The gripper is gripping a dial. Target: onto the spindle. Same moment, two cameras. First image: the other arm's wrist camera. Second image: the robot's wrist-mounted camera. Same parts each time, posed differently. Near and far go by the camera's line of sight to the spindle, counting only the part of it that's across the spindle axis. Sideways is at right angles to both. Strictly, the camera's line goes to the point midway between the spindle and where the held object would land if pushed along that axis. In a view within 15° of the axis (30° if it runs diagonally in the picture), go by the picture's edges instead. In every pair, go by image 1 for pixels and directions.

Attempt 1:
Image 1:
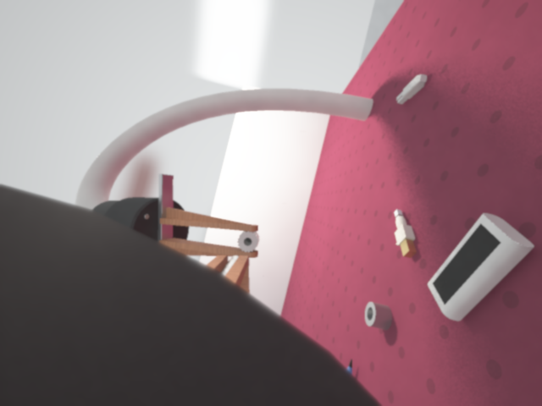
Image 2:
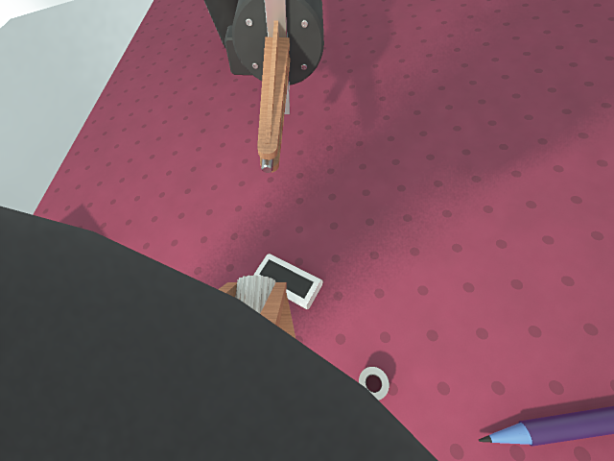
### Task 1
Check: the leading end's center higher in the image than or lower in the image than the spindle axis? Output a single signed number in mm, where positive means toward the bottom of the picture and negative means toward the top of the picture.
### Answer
0.0
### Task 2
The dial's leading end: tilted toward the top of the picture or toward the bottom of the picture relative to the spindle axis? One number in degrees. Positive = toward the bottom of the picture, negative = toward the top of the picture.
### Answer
0
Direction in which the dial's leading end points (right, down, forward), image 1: [0.00, 0.00, -1.00]

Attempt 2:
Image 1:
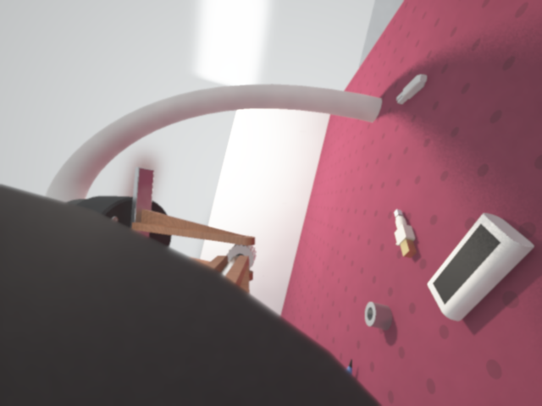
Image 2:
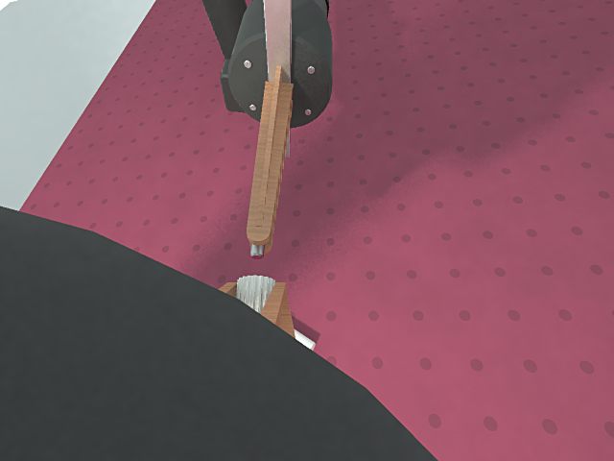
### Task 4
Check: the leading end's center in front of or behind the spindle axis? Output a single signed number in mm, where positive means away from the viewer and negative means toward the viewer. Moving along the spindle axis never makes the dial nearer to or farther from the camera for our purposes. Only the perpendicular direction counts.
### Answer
1.0
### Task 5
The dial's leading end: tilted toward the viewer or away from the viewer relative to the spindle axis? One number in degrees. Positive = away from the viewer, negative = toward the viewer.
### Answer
-2
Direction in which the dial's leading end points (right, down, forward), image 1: [0.00, -0.04, -1.00]

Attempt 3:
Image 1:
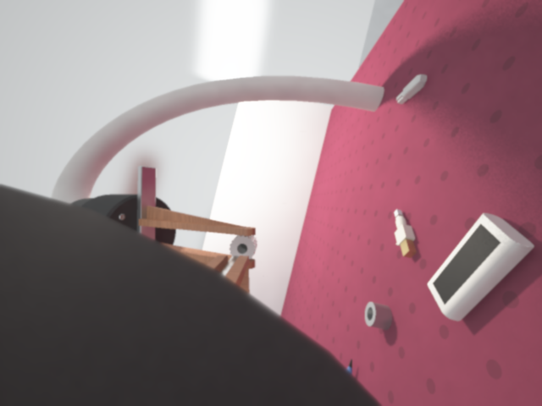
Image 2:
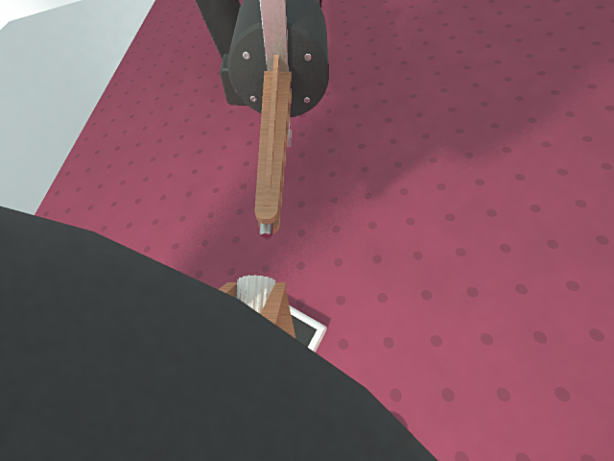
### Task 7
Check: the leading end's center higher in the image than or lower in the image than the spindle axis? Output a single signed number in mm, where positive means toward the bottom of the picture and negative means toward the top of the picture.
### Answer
-2.6
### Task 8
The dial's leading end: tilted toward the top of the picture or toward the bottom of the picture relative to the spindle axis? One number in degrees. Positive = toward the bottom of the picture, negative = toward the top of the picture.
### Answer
0
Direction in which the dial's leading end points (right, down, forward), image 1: [0.00, 0.00, -1.00]

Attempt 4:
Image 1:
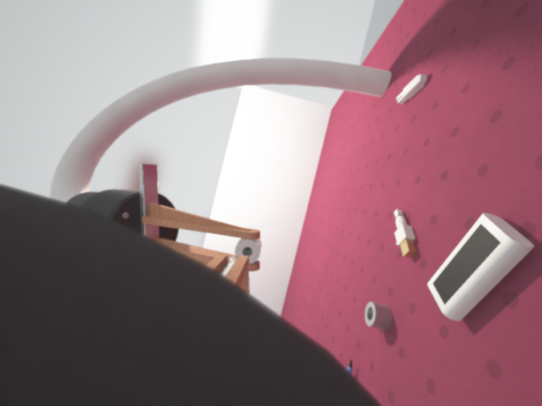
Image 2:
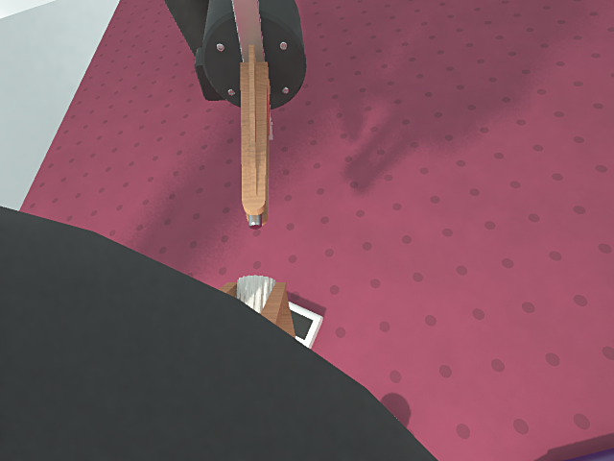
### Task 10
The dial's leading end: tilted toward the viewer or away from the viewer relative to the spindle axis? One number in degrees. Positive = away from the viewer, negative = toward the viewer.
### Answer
4
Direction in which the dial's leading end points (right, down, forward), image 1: [0.01, 0.09, -1.00]

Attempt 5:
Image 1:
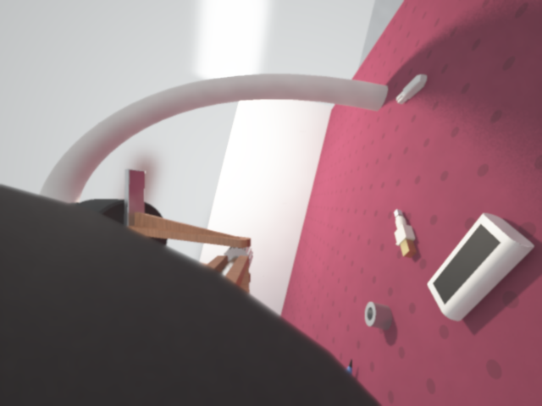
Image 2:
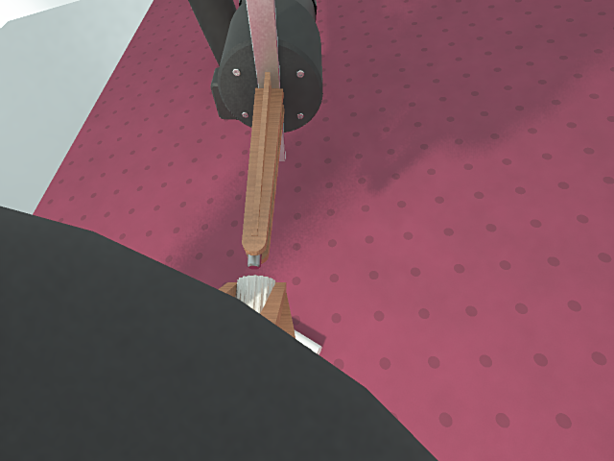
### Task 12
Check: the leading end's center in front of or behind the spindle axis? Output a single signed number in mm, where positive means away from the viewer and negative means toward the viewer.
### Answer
2.6
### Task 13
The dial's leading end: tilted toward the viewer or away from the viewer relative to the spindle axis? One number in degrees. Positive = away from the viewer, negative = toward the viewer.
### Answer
0
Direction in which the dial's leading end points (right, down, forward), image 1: [0.00, 0.00, -1.00]
